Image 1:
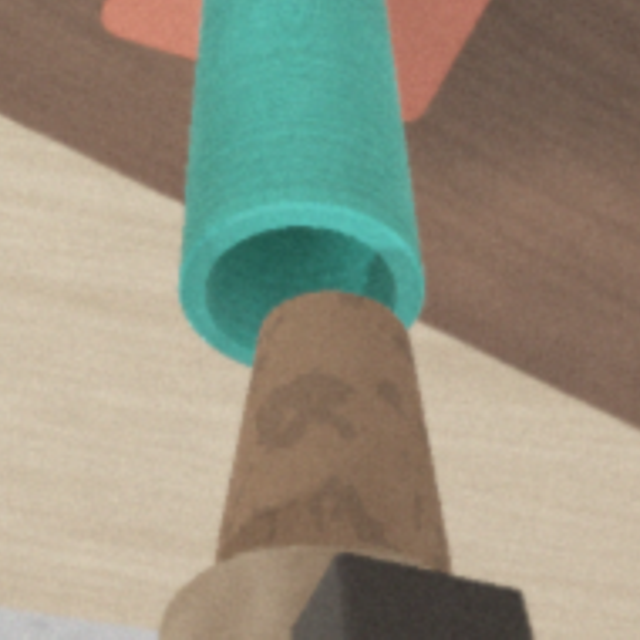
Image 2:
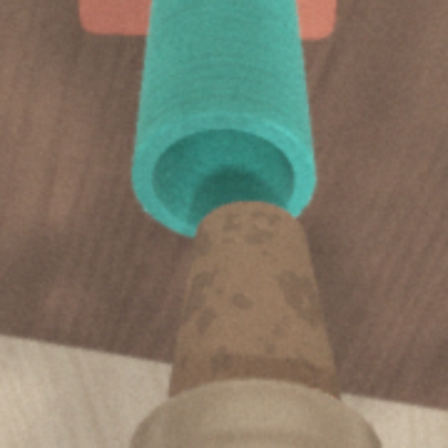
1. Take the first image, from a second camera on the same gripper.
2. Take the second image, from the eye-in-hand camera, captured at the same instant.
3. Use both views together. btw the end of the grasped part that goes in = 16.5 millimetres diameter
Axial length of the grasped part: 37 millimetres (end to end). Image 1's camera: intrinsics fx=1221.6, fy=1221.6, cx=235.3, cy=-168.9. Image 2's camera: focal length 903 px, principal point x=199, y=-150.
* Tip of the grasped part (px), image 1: x=334, y=346
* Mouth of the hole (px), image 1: x=300, y=296
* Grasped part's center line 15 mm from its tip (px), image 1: x=333, y=517
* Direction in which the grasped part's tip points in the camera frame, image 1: [0.08, -0.46, 0.88]
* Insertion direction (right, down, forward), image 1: [0.03, -0.47, 0.88]
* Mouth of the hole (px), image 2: x=223, y=181
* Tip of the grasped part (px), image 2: x=250, y=242
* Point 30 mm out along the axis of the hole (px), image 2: x=222, y=442
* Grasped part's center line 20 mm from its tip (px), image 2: x=254, y=415
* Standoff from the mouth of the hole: 7.2 mm
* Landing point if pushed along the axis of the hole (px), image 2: x=248, y=192
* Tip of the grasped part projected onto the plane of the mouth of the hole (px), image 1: x=330, y=278

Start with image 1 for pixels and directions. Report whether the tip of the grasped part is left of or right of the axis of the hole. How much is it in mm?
Right, 2.8 mm

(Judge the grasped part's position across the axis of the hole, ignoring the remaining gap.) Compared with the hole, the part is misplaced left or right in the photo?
Right

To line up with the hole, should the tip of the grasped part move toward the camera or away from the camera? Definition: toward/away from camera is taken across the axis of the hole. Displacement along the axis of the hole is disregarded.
Away

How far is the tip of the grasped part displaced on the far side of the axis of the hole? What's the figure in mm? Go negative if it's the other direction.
-2.2
